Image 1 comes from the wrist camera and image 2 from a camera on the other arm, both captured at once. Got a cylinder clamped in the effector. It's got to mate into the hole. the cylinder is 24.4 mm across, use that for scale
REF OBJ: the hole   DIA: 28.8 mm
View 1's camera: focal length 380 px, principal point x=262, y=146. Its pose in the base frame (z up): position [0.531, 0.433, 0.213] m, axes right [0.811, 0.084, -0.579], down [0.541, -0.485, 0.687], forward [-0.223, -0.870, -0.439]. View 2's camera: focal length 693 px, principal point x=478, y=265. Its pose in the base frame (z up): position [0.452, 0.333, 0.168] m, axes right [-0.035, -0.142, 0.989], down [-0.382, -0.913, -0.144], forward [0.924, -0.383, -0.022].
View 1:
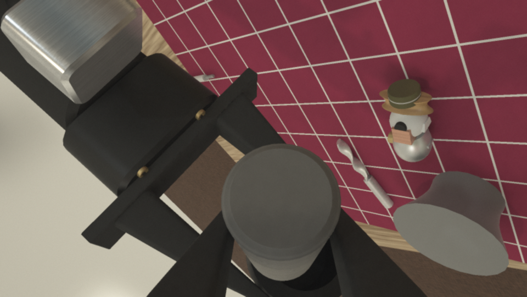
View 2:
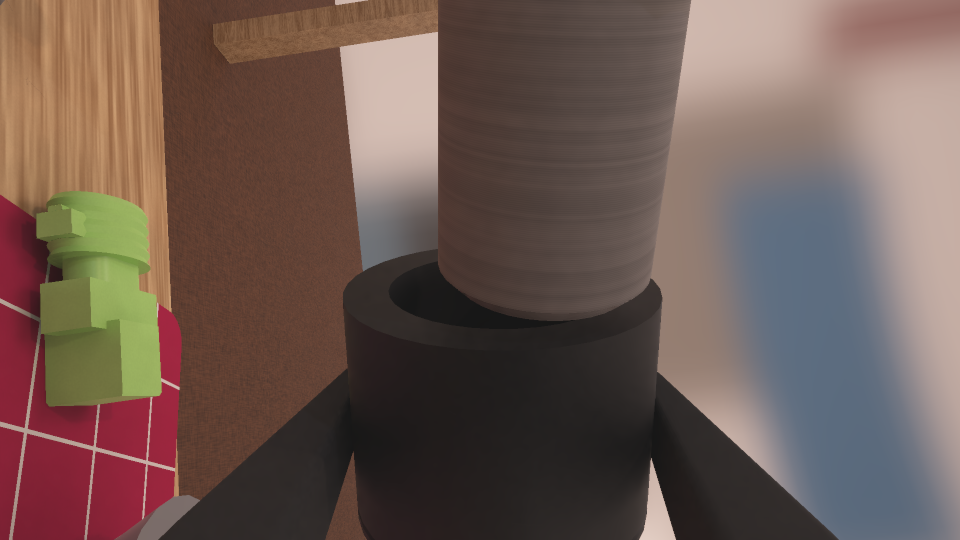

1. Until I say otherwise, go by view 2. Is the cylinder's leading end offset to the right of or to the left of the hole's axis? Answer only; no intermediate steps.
right

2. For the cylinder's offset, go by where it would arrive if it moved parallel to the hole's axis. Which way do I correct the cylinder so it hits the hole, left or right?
left

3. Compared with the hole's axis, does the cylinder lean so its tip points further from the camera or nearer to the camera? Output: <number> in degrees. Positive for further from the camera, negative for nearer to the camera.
8

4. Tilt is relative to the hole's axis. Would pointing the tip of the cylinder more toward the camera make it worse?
No

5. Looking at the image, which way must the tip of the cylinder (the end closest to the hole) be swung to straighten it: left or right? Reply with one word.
right

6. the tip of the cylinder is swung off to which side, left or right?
left

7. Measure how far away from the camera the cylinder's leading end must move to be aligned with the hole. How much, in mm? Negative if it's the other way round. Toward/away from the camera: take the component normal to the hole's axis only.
7
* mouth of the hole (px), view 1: x=304, y=248
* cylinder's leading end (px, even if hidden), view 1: x=281, y=244
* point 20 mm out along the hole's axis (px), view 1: x=316, y=242
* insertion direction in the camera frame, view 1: [-0.08, 0.34, 0.94]
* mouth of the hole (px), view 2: x=501, y=286
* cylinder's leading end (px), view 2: x=542, y=277
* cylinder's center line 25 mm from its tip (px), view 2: x=558, y=56
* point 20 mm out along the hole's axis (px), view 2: x=501, y=128
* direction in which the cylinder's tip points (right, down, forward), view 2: [-0.03, 0.91, 0.42]
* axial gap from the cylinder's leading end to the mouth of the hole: 4 mm
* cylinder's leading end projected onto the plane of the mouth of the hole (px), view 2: x=541, y=306
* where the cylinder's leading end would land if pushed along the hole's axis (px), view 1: x=280, y=245
